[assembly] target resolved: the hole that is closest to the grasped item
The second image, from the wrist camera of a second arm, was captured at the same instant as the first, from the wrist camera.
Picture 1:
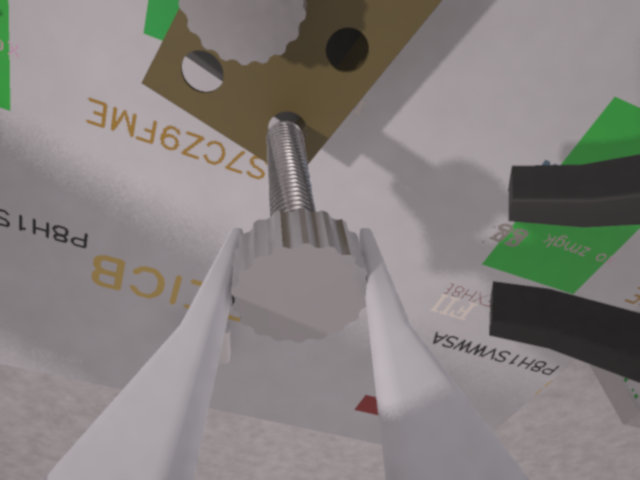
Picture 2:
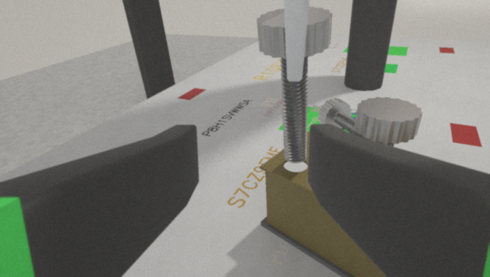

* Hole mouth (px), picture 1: (287, 130)
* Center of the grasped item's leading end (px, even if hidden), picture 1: (284, 137)
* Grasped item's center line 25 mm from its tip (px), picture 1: (287, 166)
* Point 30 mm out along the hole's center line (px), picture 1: (283, 162)
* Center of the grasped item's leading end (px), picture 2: (295, 156)
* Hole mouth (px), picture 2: (295, 164)
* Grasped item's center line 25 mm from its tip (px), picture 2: (295, 127)
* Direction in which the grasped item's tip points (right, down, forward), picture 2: [0.11, 0.80, 0.59]
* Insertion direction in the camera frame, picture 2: [0.06, 0.86, 0.51]
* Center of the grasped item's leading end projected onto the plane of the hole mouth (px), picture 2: (295, 163)
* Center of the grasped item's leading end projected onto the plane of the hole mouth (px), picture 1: (285, 131)
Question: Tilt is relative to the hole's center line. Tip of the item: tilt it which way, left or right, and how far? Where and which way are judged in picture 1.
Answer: 7° to the right
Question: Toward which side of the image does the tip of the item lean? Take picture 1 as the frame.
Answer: Left
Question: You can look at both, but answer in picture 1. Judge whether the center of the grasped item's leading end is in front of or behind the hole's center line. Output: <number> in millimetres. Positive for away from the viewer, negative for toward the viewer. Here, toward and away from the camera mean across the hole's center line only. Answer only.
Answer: 0
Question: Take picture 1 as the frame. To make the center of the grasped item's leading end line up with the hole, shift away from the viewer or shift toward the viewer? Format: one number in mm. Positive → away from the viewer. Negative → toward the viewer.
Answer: 0
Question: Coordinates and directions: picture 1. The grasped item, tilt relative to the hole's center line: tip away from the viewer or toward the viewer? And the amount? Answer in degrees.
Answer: Toward, 1 deg
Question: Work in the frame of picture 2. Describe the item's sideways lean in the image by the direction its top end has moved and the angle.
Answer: Left, 2°
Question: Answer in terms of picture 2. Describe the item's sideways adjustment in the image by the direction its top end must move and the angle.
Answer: Right, 2°
